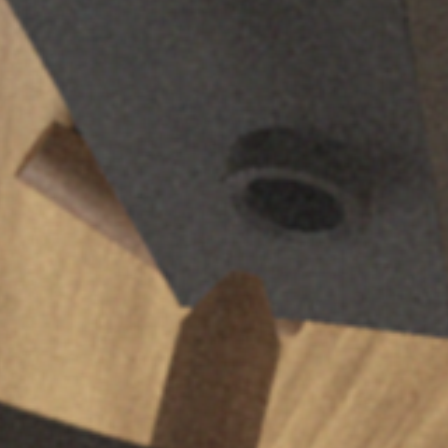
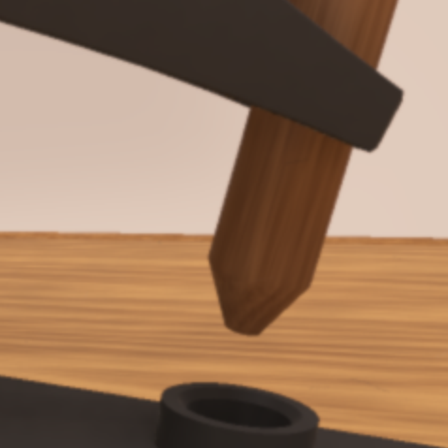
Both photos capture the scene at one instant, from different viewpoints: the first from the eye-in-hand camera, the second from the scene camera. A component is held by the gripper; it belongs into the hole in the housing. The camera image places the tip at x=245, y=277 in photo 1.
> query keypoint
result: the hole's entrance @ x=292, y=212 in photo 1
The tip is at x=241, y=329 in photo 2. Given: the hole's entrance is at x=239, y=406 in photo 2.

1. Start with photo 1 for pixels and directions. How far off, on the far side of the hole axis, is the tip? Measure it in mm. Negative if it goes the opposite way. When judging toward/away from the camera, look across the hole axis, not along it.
0

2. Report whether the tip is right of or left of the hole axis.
Left

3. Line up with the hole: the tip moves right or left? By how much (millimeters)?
Right, 4 mm

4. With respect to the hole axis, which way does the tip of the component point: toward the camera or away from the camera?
Toward
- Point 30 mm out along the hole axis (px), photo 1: x=241, y=408
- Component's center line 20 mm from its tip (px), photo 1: x=210, y=418
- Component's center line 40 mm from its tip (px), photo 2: x=328, y=35
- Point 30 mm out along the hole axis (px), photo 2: x=274, y=192
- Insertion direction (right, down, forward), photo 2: [-0.11, 0.96, 0.25]
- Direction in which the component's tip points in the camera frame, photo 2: [-0.23, 0.93, 0.30]
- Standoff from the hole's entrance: 12 mm
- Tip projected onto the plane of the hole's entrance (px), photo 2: x=228, y=412
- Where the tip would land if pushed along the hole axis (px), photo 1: x=264, y=204
